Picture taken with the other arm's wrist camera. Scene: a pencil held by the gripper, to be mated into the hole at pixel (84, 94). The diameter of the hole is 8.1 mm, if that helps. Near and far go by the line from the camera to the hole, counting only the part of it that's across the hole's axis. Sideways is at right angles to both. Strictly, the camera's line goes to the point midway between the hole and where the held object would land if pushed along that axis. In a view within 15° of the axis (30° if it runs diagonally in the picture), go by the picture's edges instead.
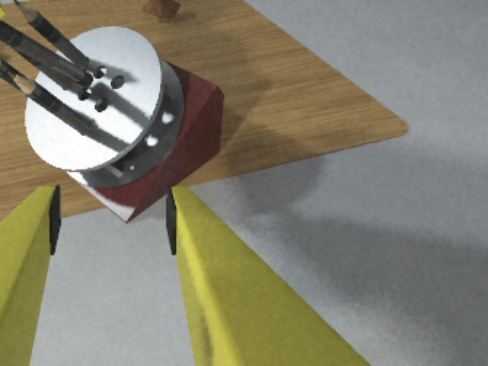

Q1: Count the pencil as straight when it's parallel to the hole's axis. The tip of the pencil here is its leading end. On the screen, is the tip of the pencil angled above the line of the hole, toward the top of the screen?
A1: Yes
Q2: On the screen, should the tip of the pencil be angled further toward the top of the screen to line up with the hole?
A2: No
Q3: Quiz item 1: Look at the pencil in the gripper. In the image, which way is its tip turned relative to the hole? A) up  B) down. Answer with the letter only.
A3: A
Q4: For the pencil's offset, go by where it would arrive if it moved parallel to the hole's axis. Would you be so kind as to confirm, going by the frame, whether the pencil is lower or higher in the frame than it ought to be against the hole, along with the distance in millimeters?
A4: Higher, 6.5 mm
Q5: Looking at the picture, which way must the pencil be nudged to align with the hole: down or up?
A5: Down
